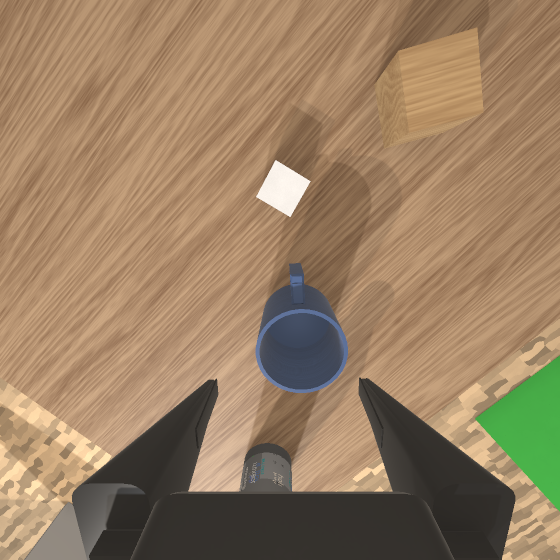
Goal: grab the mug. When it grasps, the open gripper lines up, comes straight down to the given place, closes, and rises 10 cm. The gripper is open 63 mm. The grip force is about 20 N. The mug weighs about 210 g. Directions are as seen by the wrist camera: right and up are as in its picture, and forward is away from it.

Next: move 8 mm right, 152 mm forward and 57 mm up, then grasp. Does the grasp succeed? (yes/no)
yes

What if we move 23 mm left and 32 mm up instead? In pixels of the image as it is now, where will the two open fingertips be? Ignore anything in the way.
[166, 315] and [306, 314]

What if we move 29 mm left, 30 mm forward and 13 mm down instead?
[178, 388] and [291, 387]

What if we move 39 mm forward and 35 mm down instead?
[232, 420] and [339, 419]

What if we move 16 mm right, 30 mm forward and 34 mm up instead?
[259, 305] and [372, 303]
